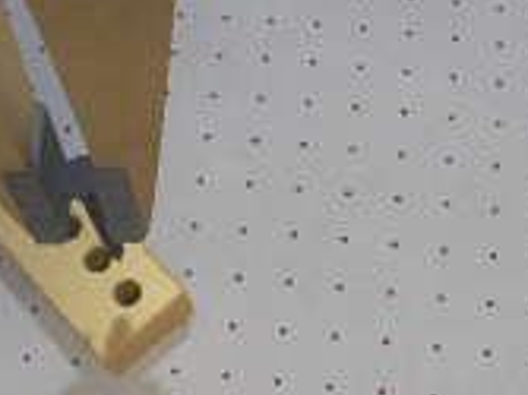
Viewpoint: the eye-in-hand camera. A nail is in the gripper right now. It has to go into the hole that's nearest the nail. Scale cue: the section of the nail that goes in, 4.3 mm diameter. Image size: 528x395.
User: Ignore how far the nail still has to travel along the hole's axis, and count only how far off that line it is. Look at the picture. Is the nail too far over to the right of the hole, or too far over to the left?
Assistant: right
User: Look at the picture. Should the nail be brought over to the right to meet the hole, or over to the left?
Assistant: left
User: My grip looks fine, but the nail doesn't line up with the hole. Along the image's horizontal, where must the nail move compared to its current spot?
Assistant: To the left of it.
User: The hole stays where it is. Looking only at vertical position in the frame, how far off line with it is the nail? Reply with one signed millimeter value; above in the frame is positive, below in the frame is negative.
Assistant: +2.1 mm
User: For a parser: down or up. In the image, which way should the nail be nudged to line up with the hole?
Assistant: down
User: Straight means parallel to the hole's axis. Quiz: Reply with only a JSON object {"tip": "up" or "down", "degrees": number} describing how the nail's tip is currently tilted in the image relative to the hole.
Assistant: {"tip": "down", "degrees": 3}
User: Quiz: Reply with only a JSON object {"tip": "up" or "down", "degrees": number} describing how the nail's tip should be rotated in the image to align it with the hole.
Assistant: {"tip": "up", "degrees": 3}
